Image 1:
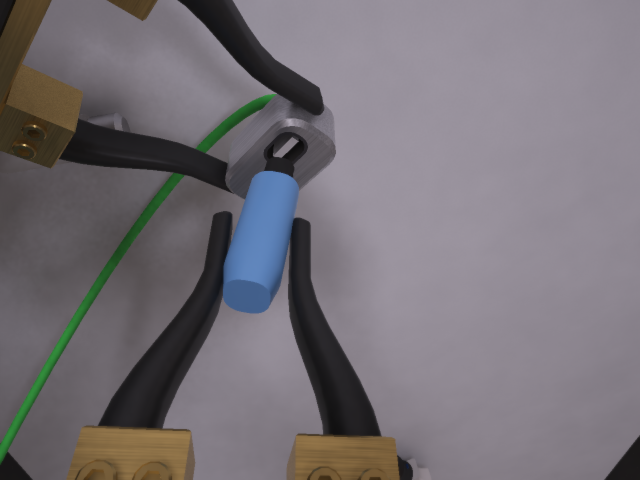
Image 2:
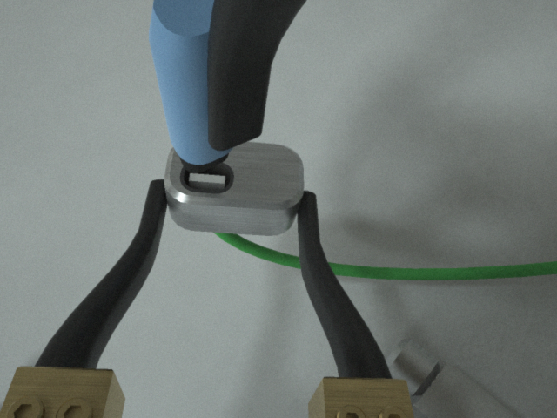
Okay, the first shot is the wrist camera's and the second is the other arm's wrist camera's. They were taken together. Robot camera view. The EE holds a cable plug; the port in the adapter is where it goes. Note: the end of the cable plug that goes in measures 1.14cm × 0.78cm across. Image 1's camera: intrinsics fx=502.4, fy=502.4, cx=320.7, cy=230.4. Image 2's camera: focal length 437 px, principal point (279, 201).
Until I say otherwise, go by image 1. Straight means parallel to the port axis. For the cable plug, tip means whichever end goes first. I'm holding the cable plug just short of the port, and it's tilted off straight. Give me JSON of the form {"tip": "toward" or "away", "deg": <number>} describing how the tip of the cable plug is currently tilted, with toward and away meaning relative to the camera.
{"tip": "away", "deg": 5}
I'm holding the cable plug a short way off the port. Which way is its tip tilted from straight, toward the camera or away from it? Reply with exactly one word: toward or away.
away
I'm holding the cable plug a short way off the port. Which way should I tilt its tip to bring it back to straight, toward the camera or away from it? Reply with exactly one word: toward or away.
toward
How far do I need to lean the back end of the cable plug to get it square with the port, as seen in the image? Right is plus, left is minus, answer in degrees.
7°
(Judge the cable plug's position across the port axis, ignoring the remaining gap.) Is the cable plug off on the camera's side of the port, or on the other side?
the camera's side
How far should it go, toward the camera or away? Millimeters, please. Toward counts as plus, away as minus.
-1.3 mm
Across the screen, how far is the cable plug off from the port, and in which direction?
1.3 mm to the left
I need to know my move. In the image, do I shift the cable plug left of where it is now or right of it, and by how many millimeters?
Right of it, 1.3 mm
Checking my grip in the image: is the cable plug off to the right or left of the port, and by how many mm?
Left, 1.3 mm
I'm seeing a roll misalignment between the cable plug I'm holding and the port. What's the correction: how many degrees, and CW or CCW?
33° CW
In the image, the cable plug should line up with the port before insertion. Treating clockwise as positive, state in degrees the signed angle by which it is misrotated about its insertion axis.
-33°
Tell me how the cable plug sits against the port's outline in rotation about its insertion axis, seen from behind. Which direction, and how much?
Counterclockwise, 33 degrees
